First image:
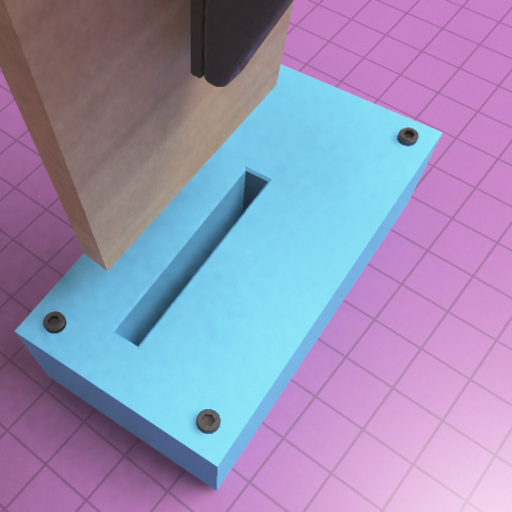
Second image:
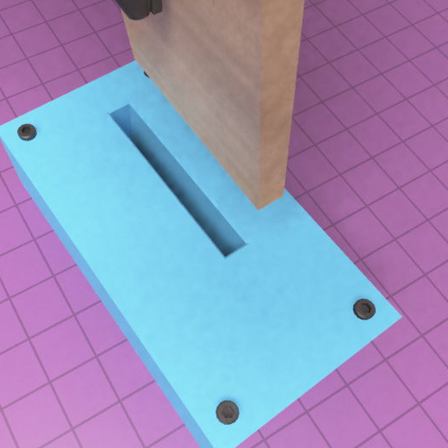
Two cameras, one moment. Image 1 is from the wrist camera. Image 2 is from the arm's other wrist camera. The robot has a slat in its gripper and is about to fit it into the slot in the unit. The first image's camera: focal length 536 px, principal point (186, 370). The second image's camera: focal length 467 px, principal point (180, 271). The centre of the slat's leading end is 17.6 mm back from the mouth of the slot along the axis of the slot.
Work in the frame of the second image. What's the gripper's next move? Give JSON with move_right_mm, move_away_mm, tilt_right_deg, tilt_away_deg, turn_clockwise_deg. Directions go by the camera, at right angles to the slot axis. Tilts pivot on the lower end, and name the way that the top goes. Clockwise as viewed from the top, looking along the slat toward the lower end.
{"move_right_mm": -4.9, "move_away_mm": 0.0, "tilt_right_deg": 10, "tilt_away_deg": -1, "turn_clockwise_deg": -5}
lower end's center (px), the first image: (183, 166)
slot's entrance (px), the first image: (195, 250)
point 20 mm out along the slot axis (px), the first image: (191, 177)
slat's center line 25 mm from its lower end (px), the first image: (180, 47)
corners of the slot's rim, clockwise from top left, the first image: (245, 168), (268, 179), (137, 345), (113, 330)
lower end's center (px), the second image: (201, 121)
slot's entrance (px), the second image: (173, 173)
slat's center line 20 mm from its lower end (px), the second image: (188, 28)
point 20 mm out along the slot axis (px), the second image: (176, 110)
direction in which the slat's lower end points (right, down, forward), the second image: [0.14, 0.41, 0.90]
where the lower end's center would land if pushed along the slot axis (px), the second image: (195, 174)
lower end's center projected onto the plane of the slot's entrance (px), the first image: (188, 231)
